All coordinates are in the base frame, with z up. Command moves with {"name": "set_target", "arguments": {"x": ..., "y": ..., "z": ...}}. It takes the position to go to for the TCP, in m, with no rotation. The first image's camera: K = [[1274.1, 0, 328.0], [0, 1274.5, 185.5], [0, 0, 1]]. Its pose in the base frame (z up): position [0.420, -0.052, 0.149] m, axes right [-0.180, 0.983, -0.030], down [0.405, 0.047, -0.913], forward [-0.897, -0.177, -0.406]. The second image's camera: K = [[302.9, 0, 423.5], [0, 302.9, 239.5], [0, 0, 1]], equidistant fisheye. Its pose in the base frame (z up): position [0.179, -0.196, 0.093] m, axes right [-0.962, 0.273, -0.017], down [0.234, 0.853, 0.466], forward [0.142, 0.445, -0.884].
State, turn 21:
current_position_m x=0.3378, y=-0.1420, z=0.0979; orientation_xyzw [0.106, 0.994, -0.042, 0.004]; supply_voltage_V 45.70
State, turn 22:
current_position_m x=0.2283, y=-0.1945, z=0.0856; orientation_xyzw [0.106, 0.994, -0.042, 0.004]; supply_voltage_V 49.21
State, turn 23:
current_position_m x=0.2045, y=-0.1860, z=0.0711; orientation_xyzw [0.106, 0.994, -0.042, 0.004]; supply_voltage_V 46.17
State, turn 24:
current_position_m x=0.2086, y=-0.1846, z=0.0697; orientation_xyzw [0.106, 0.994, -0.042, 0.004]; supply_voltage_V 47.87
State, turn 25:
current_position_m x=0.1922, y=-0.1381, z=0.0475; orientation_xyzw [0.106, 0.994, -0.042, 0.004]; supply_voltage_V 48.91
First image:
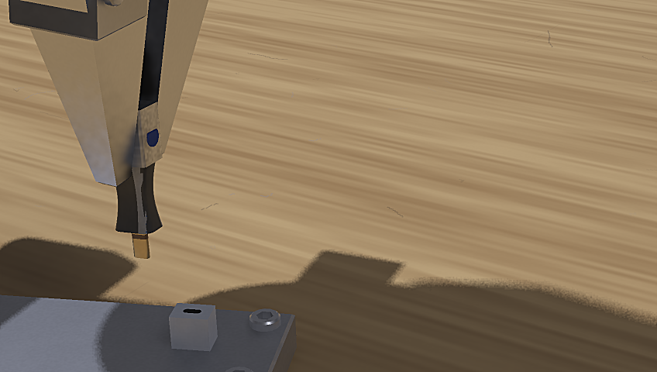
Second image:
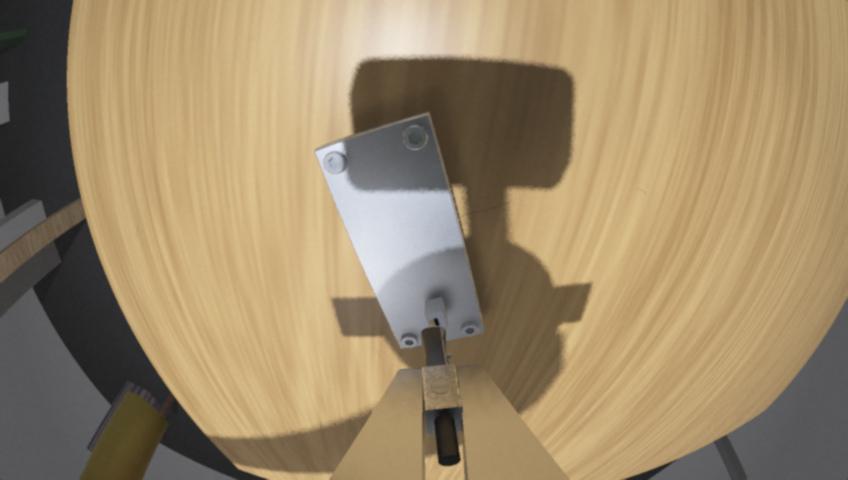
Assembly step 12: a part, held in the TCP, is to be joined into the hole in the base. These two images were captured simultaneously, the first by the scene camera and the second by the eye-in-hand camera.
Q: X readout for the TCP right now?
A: 0.1922

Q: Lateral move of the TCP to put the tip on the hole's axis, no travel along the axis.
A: {"name": "set_target", "arguments": {"x": 0.1932, "y": -0.1279, "z": 0.0475}}

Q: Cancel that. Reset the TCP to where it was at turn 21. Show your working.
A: Now at x=0.1922, y=-0.1381, z=0.0475
Move by x=0.1456, y=-0.0039, z=0.0504
x: 0.1922 + 0.1456 = 0.3378
y: -0.1381 - 0.0039 = -0.1420
z: 0.0475 + 0.0504 = 0.0979
Answer: {"name": "set_target", "arguments": {"x": 0.3378, "y": -0.1420, "z": 0.0979}}

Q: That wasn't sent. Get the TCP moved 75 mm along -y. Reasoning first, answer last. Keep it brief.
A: Now at x=0.1922, y=-0.1381, z=0.0475
Move by x=0.0000, y=-0.0750, z=0.0000
x: 0.1922 + 0.0000 = 0.1922
y: -0.1381 - 0.0750 = -0.2131
z: 0.0475 + 0.0000 = 0.0475
Answer: {"name": "set_target", "arguments": {"x": 0.1922, "y": -0.2131, "z": 0.0475}}
